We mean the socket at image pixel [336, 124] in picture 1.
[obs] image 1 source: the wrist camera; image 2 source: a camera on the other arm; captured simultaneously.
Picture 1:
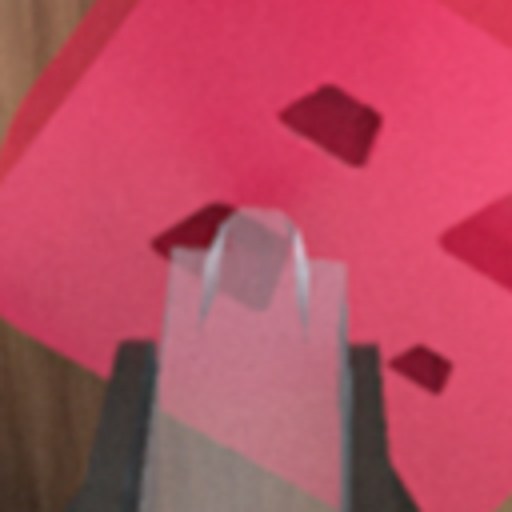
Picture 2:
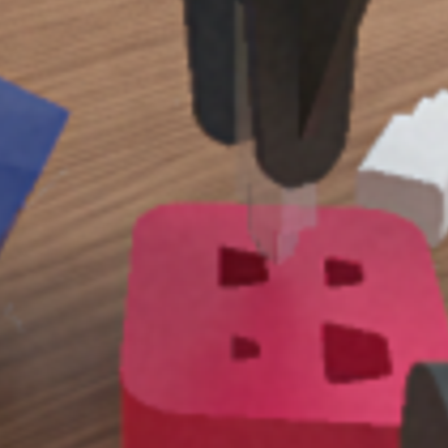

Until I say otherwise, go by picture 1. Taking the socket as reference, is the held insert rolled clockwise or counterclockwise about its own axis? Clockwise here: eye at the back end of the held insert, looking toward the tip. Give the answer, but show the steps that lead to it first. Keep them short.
Across its tip, its midline runs from [228, 223] to [291, 228]
Matched to the socket, that would run from [234, 210] to [285, 241]
So it's rolled about 30° counterclockwise
Answer: counterclockwise

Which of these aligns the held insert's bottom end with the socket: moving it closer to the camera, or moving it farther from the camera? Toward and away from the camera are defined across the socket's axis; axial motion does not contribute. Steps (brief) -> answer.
Picture 1: tip at [260, 225], socket at [336, 124]
Picture 2: tip at [275, 254], socket at [343, 271]
Let g be the gap along the axis, d the offset away from picture 1's camera, and s the offset to the right in picture 1
s ≈ -6.1 mm
In picture 1 it looks 8.1 mm out along the axis: 0.55 g + 0.84 d + 0.04 s = 8.1
In picture 2 it looks 1.6 mm out along the axis: 0.85 g - 0.34 d - 0.4 s = 1.6
Solving: g = 2.4 mm, d = 8.4 mm
Answer: closer
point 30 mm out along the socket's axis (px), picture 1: [342, 391]
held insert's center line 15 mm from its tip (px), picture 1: [252, 354]
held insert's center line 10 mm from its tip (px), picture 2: [275, 197]
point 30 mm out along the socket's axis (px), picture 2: [346, 94]
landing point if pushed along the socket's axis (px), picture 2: [275, 267]
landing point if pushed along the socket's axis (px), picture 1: [261, 209]
